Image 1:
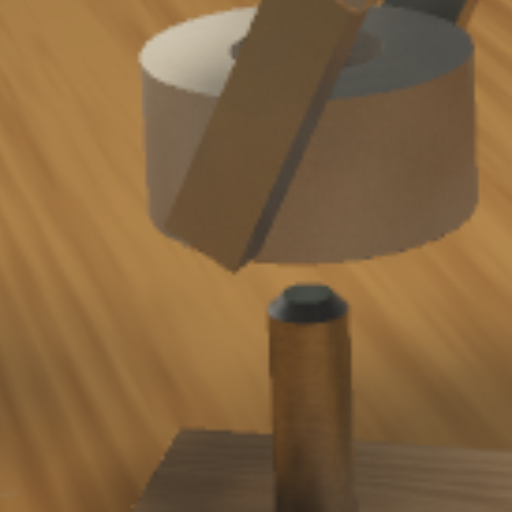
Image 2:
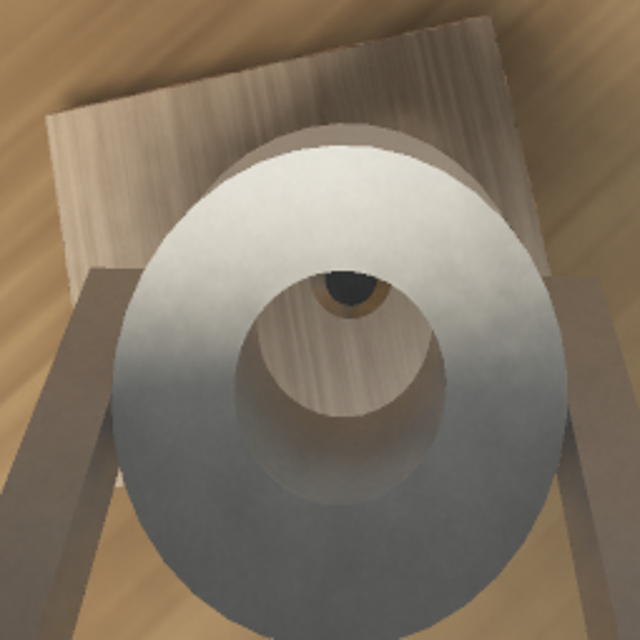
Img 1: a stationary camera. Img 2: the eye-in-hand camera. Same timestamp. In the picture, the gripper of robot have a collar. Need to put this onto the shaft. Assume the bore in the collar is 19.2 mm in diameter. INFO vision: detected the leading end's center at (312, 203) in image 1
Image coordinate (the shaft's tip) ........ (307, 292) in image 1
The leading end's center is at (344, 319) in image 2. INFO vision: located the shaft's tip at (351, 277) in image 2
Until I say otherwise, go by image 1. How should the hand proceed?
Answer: It's lined up and straight, so slide it straight on.
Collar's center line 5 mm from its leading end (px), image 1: (311, 165)
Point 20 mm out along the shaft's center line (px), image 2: (348, 327)
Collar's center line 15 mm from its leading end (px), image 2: (341, 365)
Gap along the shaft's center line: 12.3 mm
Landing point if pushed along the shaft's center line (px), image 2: (346, 289)
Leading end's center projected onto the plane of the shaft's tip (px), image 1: (316, 295)

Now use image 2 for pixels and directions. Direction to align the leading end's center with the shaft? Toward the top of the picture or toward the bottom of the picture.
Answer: Up
